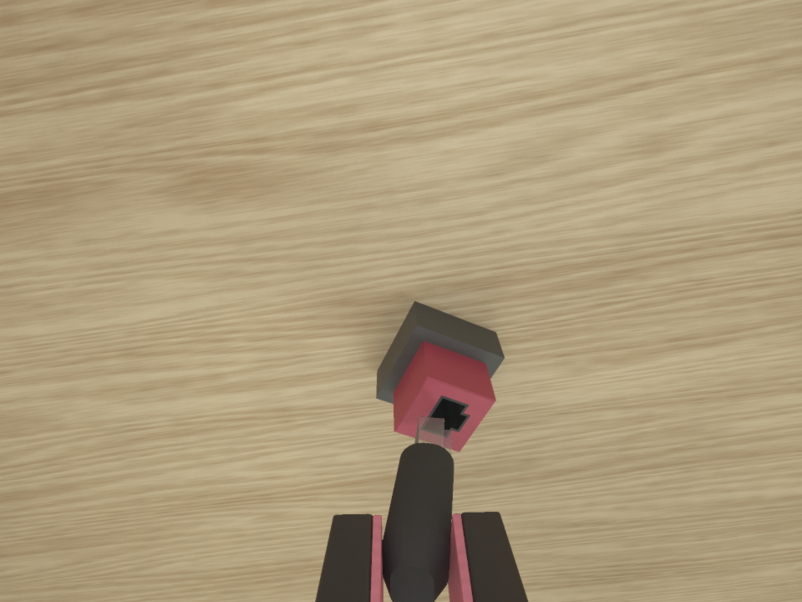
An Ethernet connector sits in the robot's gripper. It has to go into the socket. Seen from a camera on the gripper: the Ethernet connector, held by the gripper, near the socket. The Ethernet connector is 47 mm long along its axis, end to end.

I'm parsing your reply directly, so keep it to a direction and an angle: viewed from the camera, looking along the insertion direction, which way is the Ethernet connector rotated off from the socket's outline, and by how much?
counterclockwise 24°
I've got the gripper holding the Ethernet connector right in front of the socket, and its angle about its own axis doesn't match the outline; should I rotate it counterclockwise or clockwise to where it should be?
Rotate it 24° clockwise.
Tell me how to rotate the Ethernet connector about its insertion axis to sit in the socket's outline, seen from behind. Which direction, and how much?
Clockwise, 24 degrees
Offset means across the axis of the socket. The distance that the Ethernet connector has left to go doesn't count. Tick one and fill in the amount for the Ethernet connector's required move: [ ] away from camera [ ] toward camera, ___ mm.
Away from camera, 1.8 mm
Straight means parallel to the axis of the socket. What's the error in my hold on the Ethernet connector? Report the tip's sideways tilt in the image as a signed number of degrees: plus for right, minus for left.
7°
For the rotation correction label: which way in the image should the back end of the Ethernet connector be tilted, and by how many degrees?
Right, 7°
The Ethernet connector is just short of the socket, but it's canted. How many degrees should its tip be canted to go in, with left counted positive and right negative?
+7°
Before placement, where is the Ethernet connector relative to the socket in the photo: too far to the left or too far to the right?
It's too far to the left.
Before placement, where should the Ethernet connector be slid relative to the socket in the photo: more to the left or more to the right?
It should be slid more to the right.
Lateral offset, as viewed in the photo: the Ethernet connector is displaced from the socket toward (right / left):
Left
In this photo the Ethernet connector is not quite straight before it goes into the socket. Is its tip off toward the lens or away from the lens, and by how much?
Away from the lens, 12°
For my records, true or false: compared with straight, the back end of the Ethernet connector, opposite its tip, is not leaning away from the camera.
True
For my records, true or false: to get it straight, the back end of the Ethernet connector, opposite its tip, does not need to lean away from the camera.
False
